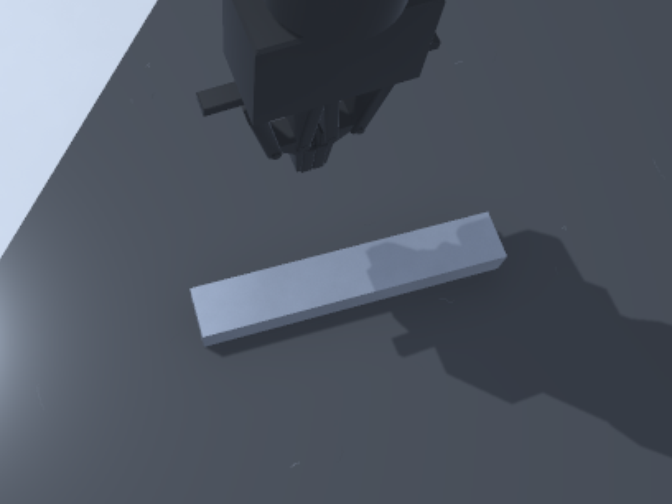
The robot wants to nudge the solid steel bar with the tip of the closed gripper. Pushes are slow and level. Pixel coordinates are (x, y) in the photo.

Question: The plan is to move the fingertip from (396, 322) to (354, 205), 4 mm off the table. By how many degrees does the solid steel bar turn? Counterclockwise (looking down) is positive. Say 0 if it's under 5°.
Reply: 41

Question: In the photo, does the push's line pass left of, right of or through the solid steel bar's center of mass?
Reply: Right of it

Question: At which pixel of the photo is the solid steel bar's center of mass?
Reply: (348, 278)
